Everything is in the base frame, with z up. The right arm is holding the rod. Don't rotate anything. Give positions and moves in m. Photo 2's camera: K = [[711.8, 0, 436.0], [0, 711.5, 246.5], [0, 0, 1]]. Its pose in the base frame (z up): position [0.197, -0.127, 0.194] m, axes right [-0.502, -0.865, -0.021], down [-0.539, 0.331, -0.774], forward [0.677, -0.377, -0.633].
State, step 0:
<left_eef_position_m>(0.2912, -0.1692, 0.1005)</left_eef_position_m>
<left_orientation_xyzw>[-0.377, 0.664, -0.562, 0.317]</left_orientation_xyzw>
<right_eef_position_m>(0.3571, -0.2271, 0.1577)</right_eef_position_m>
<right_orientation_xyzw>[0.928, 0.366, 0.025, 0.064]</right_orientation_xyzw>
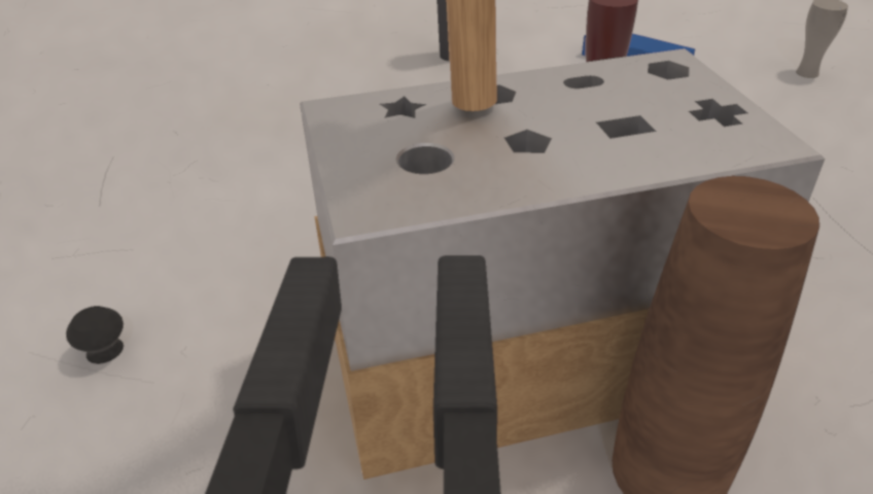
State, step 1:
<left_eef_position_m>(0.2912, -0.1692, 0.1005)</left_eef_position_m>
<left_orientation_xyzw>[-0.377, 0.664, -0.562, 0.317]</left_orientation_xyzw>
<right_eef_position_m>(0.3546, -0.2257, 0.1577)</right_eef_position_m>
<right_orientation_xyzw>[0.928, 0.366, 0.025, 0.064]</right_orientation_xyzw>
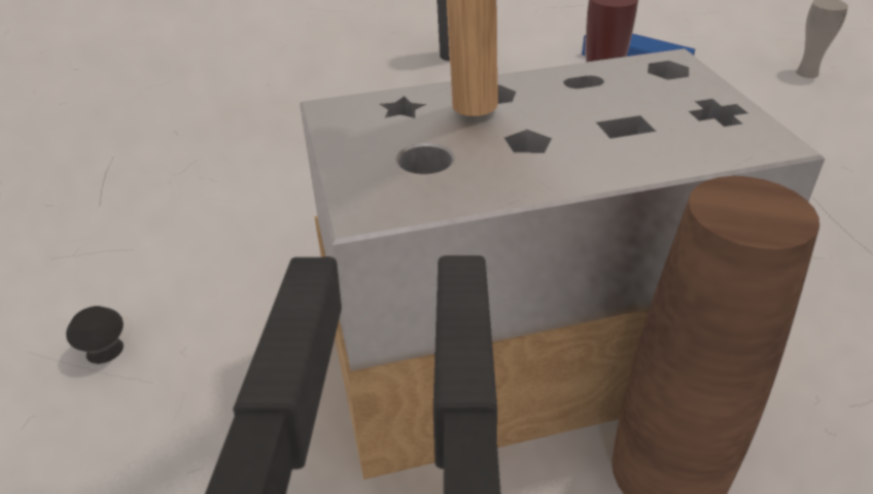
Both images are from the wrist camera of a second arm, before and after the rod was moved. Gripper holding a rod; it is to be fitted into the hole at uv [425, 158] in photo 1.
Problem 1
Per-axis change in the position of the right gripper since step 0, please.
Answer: (-0.0025, 0.0014, 0.0000)
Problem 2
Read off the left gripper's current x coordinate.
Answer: 0.2912
